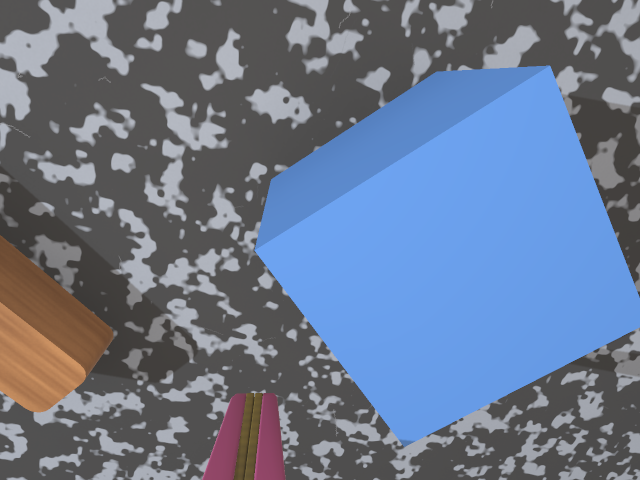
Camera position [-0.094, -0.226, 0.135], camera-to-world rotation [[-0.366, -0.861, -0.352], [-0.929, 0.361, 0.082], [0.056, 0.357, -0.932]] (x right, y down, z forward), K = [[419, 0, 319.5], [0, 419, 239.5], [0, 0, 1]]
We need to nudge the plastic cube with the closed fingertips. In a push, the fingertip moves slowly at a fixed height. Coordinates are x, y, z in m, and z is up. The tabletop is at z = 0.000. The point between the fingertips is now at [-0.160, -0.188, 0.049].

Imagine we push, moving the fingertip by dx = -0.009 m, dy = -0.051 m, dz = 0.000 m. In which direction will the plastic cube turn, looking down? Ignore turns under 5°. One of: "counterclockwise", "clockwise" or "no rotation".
counterclockwise
